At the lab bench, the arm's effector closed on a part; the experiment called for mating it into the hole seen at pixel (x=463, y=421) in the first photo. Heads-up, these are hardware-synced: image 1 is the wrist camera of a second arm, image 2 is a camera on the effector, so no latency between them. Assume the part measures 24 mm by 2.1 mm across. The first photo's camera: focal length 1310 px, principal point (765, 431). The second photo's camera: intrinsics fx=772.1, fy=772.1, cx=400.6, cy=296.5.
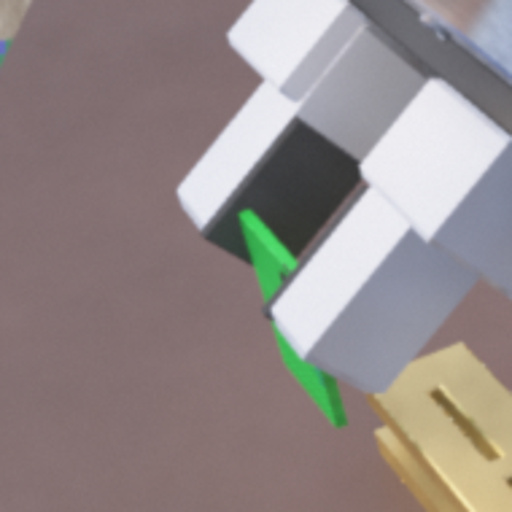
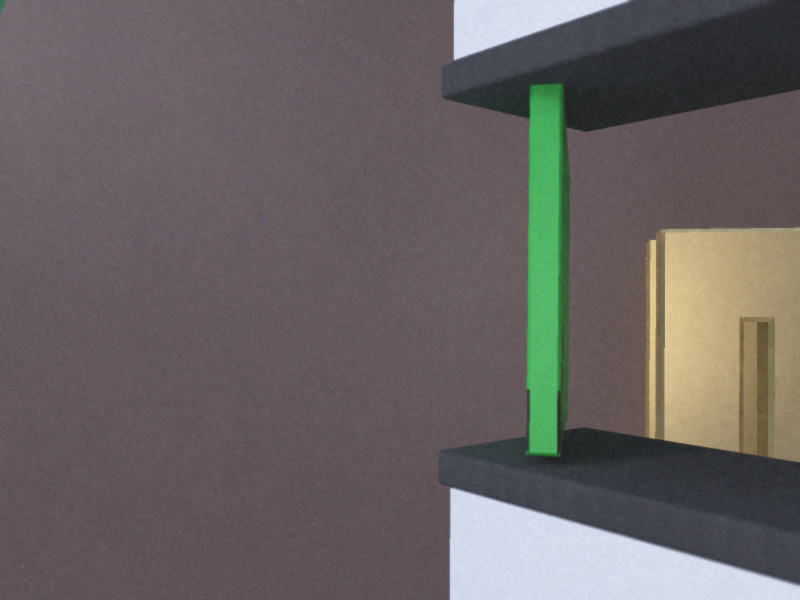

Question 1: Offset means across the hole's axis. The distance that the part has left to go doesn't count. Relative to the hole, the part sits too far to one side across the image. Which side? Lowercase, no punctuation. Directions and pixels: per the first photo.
left
